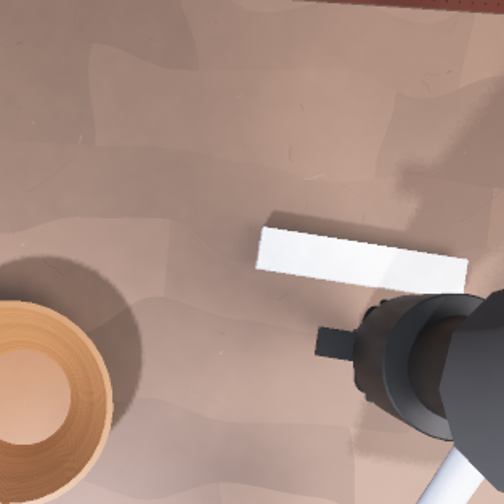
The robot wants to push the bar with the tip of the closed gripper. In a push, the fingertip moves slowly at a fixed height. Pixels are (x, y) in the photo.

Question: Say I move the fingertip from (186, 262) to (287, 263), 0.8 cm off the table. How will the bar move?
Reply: It slides along with almost no turn.

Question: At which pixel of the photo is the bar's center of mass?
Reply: (359, 264)

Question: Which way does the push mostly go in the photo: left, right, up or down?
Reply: right
